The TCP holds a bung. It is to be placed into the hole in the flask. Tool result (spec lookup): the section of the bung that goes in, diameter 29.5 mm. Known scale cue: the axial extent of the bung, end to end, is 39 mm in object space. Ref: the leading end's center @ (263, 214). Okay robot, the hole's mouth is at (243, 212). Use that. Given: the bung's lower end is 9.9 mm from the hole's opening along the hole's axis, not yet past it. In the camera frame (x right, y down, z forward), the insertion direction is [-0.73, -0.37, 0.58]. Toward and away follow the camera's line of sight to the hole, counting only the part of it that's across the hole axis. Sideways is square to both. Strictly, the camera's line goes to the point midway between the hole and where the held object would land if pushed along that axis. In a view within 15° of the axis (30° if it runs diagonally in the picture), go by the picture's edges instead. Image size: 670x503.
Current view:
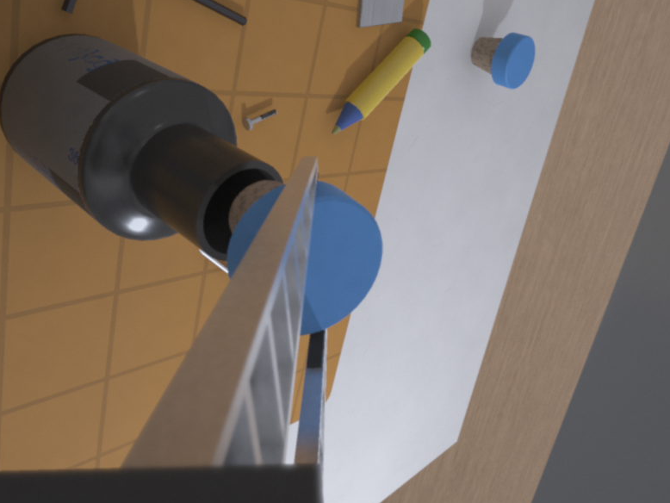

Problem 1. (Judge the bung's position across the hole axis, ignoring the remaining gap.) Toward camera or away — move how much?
2 mm away from the camera.

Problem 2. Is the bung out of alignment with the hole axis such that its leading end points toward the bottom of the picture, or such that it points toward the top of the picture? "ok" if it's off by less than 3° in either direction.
up

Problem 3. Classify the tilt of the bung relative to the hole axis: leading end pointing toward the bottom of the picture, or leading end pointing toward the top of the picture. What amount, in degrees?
up, 7°

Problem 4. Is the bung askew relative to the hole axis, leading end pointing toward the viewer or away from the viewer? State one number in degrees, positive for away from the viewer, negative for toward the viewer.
16

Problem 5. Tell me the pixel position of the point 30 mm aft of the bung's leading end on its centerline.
(304, 255)

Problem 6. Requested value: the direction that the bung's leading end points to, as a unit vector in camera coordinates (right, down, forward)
[-0.51, -0.36, 0.78]

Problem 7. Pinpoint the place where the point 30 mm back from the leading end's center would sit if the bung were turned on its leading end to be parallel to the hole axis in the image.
(329, 254)

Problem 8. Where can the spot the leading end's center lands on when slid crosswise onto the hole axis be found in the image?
(262, 224)

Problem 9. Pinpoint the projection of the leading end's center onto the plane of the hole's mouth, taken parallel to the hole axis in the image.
(244, 202)
